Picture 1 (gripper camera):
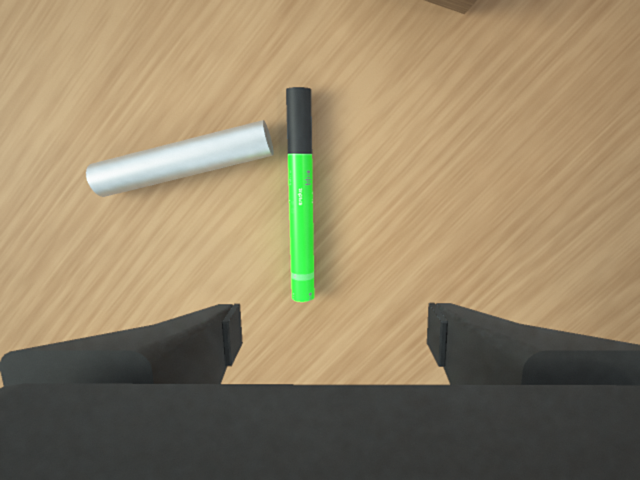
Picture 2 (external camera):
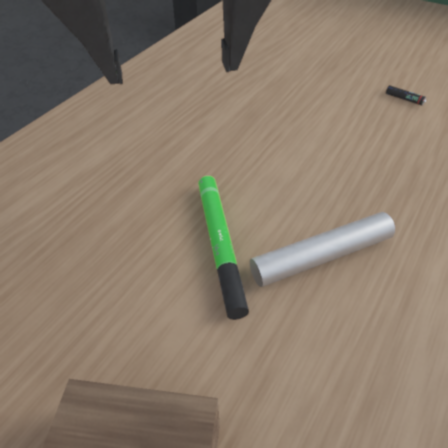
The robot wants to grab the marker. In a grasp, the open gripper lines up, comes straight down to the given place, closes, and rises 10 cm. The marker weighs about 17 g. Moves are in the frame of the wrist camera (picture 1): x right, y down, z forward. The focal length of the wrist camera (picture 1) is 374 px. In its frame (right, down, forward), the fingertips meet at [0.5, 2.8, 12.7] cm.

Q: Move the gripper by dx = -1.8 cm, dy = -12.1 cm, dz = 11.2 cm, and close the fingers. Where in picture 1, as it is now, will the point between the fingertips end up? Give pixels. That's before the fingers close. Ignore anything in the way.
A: [299, 94]

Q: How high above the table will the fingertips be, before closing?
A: 0.7 cm

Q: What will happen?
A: It's held firmly, and lifts cleanly.

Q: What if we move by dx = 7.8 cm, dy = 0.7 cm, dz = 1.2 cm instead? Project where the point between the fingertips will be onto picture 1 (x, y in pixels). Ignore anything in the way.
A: [543, 335]

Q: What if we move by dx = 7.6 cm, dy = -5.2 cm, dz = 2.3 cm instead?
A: [521, 181]

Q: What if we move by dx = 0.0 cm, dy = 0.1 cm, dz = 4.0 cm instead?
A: [330, 305]

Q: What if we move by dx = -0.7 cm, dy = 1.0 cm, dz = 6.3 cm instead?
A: [316, 315]

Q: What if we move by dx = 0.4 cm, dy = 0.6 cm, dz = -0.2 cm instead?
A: [347, 343]

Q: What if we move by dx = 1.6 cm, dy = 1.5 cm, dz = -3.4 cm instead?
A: [401, 411]

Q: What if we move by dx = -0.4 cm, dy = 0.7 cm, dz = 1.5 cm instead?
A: [321, 333]
